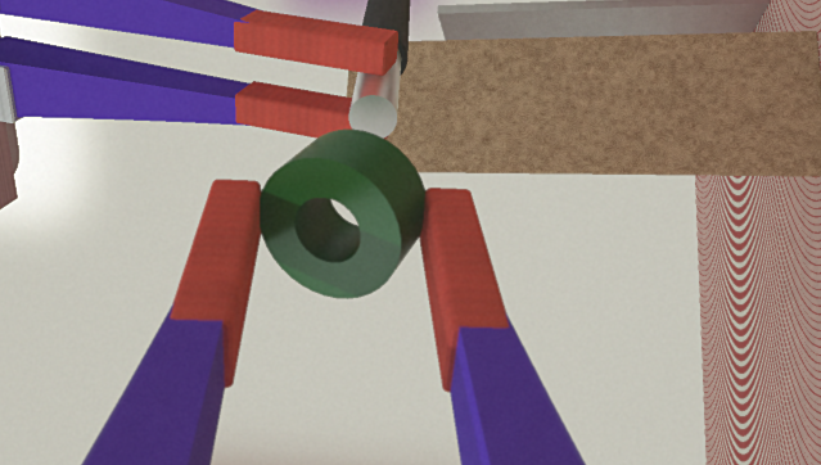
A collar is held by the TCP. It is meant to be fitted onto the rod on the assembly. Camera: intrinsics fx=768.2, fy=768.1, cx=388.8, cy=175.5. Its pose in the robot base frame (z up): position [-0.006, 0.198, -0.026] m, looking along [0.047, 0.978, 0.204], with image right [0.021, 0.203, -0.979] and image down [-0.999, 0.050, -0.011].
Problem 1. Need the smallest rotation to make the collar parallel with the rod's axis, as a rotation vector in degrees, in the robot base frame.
[17, -9, -4]
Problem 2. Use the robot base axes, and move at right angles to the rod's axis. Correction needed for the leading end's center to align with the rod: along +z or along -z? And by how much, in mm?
0 mm
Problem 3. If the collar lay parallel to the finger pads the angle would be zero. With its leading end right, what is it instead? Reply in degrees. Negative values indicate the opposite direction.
24.1
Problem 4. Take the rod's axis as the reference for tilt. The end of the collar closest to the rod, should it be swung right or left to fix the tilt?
It should be swung left.
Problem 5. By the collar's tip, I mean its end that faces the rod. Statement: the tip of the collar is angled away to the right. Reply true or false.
true
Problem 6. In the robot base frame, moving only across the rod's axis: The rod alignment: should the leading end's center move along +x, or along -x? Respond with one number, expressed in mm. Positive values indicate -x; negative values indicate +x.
0
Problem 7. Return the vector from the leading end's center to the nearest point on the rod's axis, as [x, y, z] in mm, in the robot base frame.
[-0.1, 0.1, -0.4]
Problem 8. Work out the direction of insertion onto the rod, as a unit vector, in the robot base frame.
[0.50, 0.85, 0.15]
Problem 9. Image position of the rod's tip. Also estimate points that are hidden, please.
(373, 117)
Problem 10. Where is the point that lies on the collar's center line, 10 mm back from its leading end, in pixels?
(338, 219)
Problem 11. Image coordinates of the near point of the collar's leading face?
(369, 131)
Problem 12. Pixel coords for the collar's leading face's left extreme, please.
(295, 176)
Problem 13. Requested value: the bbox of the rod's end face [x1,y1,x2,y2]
[348, 95, 397, 139]
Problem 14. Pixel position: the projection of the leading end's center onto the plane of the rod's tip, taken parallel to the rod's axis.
(371, 117)
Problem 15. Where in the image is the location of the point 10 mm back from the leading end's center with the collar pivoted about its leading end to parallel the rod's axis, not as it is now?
(356, 223)
